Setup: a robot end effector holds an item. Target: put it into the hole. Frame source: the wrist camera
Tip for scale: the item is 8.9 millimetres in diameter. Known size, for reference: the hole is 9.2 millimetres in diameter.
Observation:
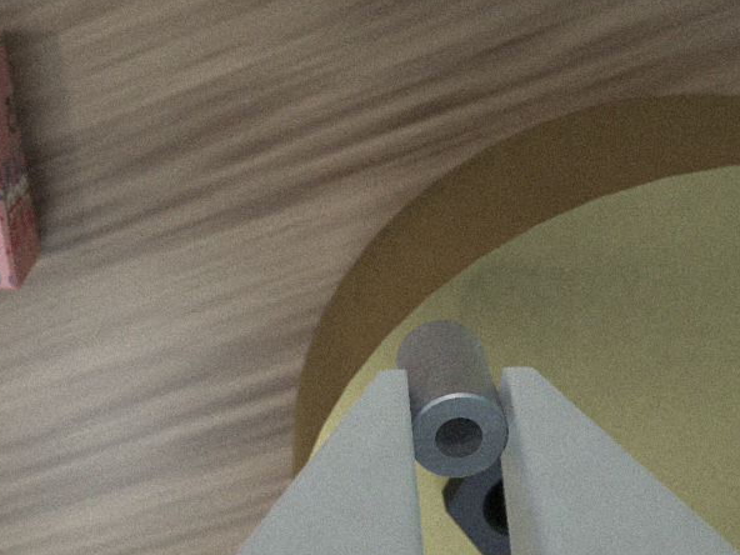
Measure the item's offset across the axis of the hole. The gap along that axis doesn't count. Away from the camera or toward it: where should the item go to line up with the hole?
Away from it
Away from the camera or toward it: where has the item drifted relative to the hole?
Toward it
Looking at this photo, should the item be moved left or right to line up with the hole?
It should be moved right.
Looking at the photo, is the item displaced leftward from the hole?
Yes
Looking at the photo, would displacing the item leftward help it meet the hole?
No
